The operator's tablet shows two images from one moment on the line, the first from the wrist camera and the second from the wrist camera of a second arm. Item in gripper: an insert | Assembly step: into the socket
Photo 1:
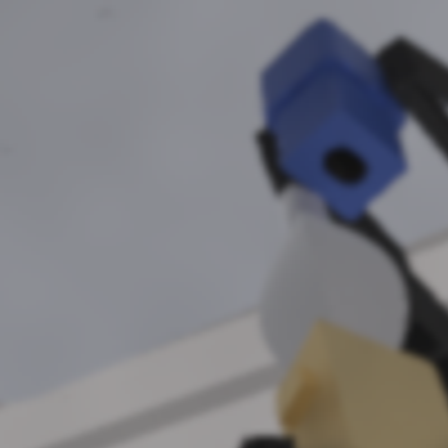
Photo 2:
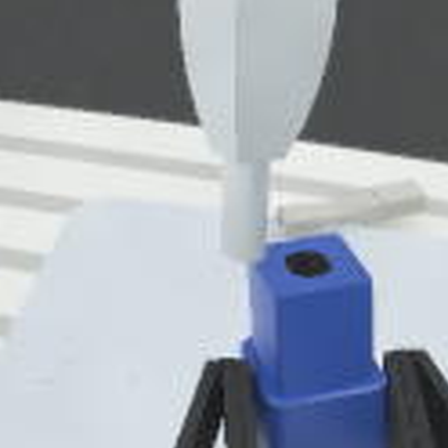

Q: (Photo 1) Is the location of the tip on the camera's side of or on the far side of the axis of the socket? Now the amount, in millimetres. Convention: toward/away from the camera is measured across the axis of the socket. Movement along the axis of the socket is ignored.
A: far side, 3.2 mm
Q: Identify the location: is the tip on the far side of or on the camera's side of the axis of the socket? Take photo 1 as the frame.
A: far side
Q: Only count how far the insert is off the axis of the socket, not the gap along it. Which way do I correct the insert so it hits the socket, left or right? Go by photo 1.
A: right
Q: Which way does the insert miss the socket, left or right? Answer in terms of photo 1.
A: left
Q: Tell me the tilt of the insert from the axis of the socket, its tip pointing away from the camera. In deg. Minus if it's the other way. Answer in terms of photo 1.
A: 9
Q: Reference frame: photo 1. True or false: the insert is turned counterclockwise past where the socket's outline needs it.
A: True
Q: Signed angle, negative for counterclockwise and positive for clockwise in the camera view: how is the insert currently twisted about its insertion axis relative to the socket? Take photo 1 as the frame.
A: -16°
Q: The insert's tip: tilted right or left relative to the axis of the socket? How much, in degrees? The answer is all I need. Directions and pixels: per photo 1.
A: left, 4°
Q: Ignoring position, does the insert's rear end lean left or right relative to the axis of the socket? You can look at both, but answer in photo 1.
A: right
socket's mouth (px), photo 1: [345, 166]
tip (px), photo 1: [301, 203]
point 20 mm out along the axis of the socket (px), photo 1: [362, 253]
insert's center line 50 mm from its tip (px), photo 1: [359, 398]
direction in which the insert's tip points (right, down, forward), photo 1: [-0.08, -0.50, 0.86]
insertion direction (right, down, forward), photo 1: [-0.05, -0.63, 0.77]
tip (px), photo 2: [241, 254]
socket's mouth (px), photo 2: [307, 263]
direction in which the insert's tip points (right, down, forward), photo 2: [-0.05, 0.92, 0.40]
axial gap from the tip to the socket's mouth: 1.8 mm
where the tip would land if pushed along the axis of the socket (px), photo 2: [242, 269]
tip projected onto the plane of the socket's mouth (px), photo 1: [300, 196]
